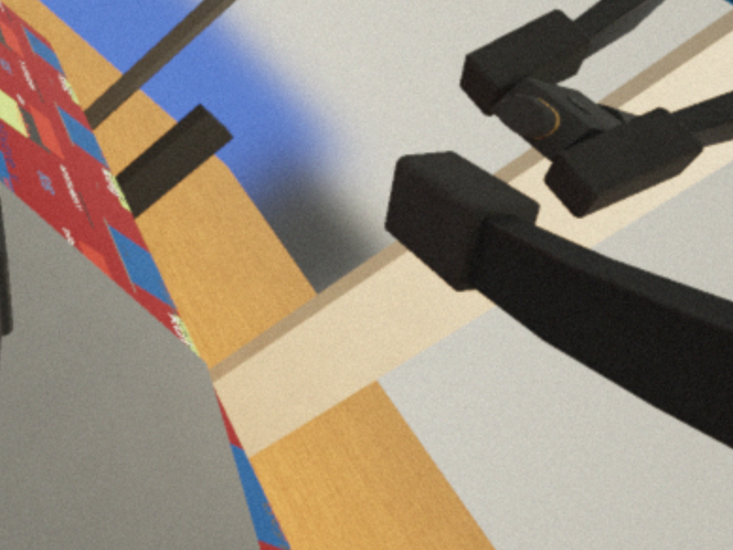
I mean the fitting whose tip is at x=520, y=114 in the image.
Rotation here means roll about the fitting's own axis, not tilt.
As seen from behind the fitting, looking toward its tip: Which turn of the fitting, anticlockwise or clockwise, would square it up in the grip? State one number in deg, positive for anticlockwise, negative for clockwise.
8
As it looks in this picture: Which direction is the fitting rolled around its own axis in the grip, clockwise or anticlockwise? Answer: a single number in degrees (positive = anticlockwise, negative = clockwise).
8
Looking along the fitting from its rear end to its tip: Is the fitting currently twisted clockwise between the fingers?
yes
